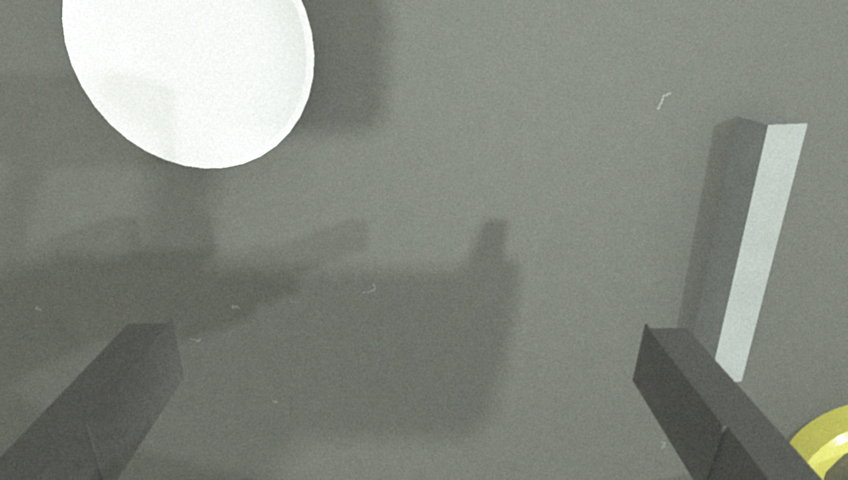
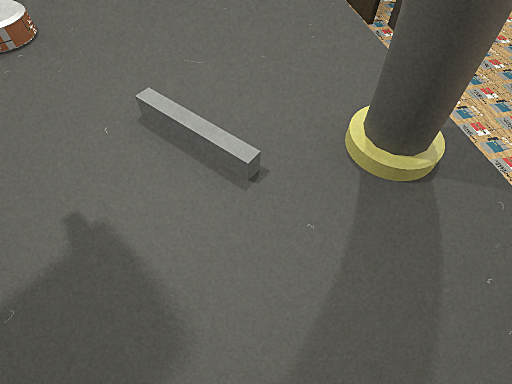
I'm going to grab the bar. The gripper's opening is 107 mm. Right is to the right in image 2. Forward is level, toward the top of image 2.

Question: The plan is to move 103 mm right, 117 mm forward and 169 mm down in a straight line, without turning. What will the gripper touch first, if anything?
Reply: The bar
